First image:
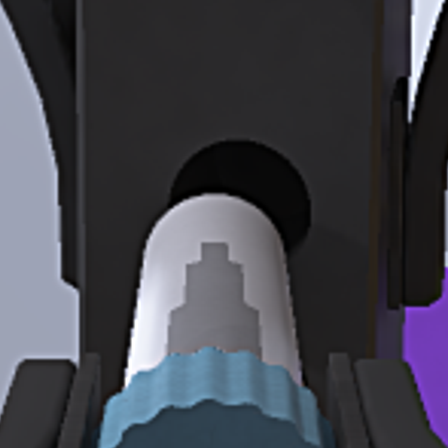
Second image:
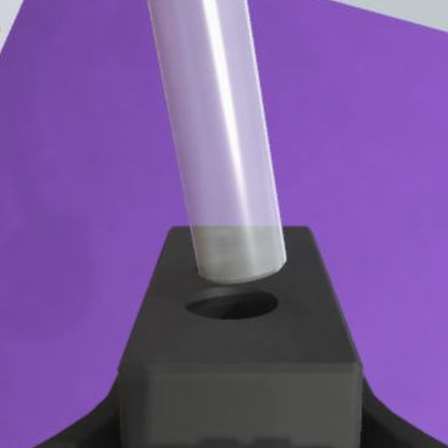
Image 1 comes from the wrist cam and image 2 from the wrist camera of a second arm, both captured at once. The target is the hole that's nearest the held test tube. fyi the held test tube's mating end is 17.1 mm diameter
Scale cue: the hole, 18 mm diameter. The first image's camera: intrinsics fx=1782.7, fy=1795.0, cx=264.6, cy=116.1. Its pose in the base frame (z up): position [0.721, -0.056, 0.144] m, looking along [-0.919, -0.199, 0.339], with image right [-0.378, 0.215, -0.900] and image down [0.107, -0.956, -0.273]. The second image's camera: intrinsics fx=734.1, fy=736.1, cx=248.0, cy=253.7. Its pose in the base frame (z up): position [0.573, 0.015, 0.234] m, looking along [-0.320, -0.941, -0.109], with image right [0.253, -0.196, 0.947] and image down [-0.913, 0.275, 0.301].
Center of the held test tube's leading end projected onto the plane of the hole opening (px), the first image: [220, 251]
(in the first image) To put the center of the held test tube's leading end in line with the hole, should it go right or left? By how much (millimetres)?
2 mm right
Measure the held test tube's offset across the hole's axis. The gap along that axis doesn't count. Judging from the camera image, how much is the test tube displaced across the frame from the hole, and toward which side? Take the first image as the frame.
2 mm toward the left
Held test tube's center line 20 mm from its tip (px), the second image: [225, 168]
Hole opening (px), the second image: [231, 302]
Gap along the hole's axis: 5 mm
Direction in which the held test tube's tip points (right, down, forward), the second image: [0.16, 0.95, 0.27]
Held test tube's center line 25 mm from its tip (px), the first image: [214, 322]
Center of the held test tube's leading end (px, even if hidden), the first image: [214, 261]
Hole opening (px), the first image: [239, 210]
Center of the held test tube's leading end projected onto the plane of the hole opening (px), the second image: [243, 292]
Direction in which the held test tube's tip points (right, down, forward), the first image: [-0.03, -0.18, 0.98]
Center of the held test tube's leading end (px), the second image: [243, 269]
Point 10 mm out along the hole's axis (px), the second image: [230, 250]
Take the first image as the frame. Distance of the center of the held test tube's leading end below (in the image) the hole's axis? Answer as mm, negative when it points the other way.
5
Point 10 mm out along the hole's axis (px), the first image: [226, 230]
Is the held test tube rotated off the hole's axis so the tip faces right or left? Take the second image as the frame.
Right
